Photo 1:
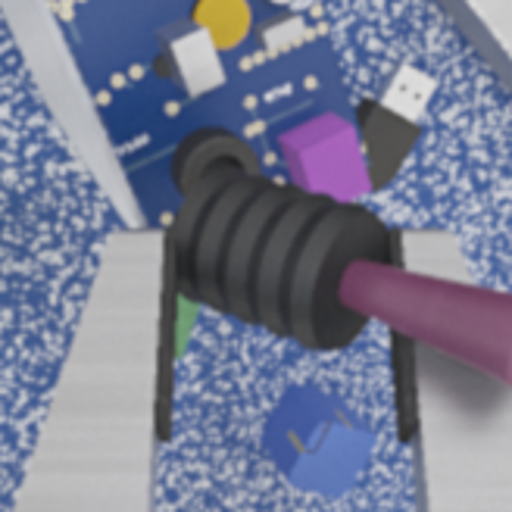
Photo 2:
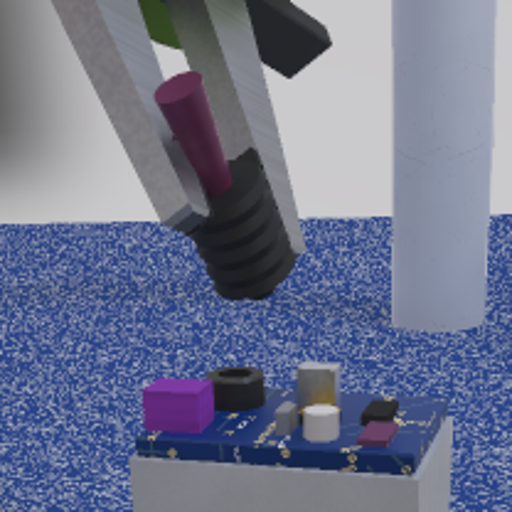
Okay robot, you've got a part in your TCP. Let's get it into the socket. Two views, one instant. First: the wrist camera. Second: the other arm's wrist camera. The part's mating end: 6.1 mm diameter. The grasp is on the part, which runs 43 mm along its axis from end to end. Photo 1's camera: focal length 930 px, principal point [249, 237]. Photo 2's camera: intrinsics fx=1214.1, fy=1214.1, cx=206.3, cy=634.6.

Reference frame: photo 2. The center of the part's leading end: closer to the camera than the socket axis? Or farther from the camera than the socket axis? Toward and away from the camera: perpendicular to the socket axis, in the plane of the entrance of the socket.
farther

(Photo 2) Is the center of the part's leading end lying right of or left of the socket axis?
right

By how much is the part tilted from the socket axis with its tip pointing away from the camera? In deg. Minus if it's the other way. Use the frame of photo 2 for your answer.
+24.4

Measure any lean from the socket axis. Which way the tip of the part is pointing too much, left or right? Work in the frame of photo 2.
It points too much to the right.

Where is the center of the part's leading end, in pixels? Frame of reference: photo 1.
[187, 225]

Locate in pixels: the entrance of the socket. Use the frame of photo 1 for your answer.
[222, 178]

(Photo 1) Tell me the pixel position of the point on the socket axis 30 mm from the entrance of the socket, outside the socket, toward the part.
[315, 267]

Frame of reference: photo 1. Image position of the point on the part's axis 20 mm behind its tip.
[325, 273]

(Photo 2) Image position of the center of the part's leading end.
[262, 290]

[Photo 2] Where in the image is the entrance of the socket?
[235, 373]

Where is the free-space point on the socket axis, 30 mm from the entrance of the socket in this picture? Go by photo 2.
[229, 209]

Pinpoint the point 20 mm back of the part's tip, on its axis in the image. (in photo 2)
[225, 202]

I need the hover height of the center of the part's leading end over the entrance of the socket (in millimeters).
14.0

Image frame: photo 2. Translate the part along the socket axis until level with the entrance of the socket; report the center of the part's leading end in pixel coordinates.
[264, 362]

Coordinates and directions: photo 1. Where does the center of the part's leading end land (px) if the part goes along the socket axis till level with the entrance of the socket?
[155, 187]

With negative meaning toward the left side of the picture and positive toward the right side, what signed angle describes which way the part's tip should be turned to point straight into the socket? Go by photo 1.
+30.2°

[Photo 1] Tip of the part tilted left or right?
Left
